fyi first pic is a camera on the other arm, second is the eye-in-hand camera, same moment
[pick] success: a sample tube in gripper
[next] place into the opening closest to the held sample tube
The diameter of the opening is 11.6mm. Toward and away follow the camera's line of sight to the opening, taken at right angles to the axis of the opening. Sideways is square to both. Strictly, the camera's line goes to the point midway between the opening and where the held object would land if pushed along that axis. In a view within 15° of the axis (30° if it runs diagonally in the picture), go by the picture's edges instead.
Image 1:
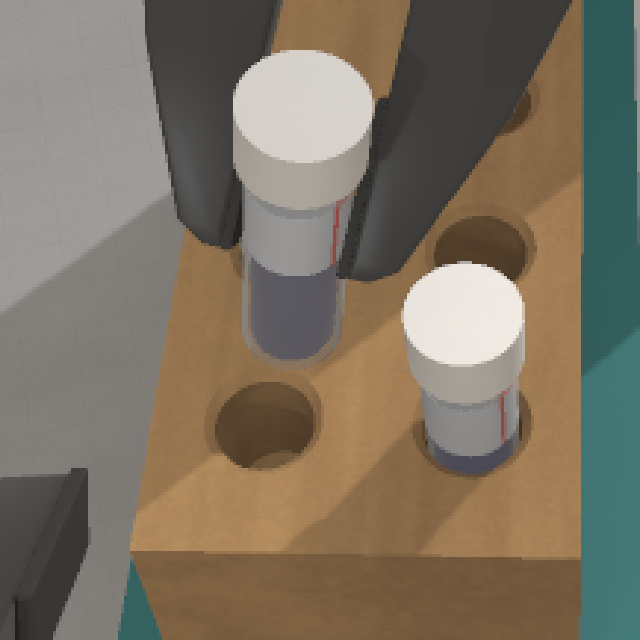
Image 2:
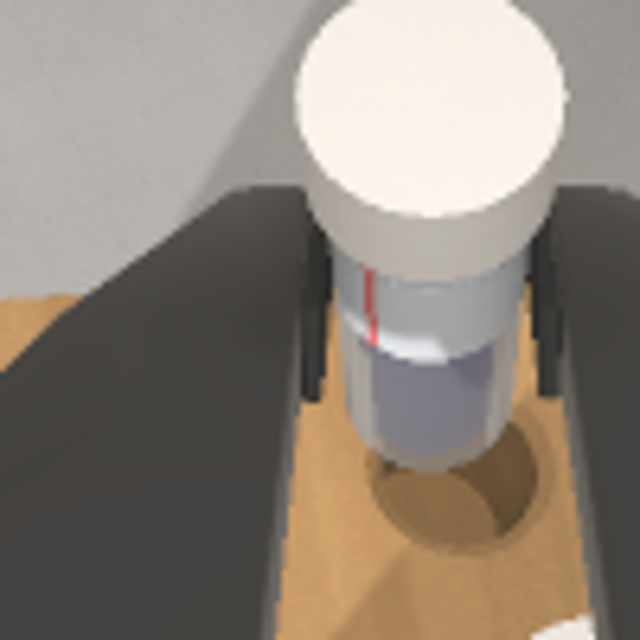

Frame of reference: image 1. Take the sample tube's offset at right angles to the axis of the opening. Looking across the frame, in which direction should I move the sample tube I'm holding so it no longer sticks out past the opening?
To the left.
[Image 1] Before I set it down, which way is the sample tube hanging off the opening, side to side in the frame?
Right
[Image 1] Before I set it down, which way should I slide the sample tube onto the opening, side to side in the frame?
Left
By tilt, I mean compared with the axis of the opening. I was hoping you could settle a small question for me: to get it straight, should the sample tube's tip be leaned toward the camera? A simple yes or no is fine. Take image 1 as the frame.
Yes
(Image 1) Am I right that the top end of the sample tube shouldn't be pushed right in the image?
Yes
